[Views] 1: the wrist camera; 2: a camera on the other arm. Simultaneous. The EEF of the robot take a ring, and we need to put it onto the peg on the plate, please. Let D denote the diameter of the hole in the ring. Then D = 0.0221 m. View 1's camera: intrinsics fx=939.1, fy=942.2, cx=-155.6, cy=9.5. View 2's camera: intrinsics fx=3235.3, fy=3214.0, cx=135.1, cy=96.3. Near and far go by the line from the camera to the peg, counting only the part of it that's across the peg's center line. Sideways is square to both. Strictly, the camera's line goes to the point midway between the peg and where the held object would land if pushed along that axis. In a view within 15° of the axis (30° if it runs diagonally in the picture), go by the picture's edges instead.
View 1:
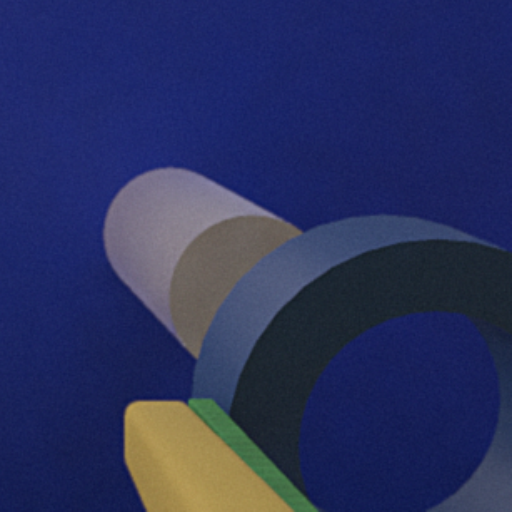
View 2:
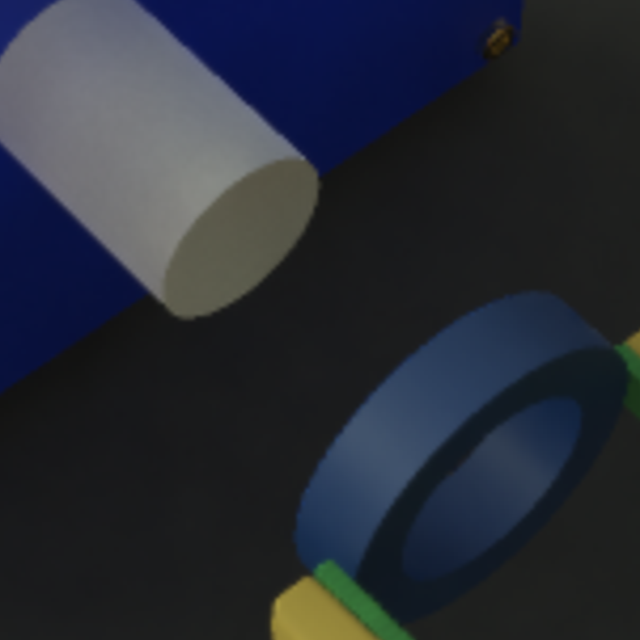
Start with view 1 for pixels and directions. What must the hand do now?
It's lined up and straight, so slide it straight on.
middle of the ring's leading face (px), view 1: (378, 401)
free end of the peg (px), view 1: (251, 296)
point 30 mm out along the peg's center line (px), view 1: (398, 410)
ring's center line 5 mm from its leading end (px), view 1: (411, 427)
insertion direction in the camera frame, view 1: [0.00, -0.03, 1.00]
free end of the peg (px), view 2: (241, 238)
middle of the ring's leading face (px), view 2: (433, 431)
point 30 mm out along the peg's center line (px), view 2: (452, 441)
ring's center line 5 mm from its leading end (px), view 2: (470, 467)
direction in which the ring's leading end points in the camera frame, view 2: [-0.63, -0.60, 0.49]
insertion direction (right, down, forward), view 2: [-0.63, -0.60, 0.49]
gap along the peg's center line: 28.0 mm
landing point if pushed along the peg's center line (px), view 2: (236, 242)
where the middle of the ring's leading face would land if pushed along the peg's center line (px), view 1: (245, 297)
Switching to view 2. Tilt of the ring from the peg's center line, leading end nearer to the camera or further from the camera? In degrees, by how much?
0 degrees
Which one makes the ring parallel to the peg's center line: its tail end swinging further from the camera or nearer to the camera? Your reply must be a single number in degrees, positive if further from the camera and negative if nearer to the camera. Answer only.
0
